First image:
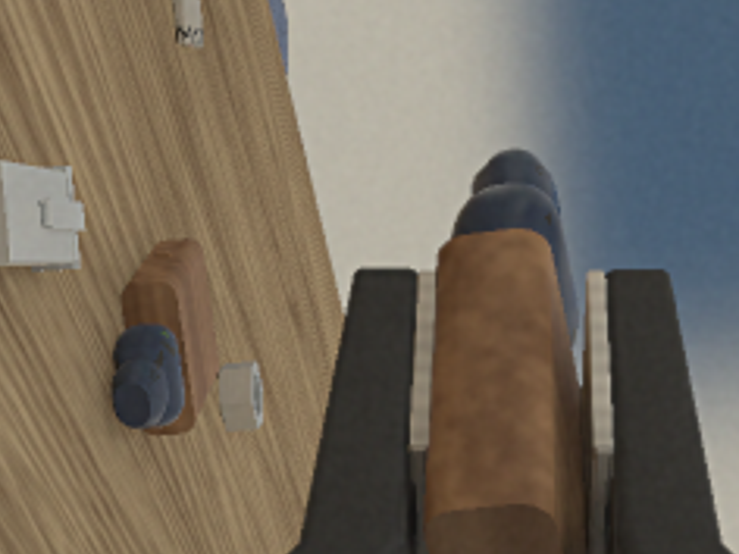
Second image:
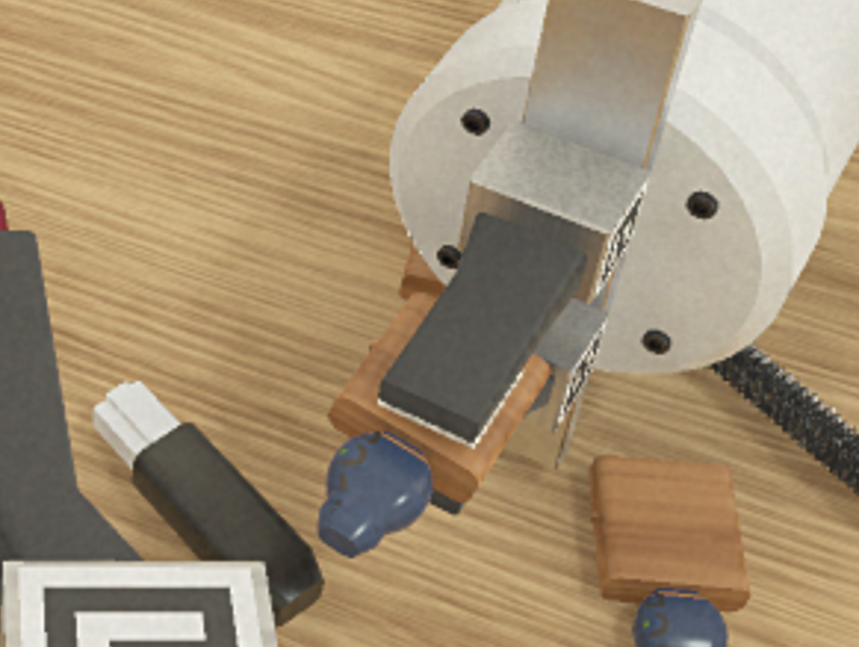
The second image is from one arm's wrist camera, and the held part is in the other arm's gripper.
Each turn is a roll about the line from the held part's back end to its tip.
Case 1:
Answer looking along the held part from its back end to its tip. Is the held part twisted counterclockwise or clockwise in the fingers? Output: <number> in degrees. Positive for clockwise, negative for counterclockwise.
-9.9
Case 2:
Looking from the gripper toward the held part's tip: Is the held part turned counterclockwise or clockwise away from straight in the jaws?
counterclockwise
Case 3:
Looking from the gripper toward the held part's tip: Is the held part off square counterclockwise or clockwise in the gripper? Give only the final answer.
counterclockwise
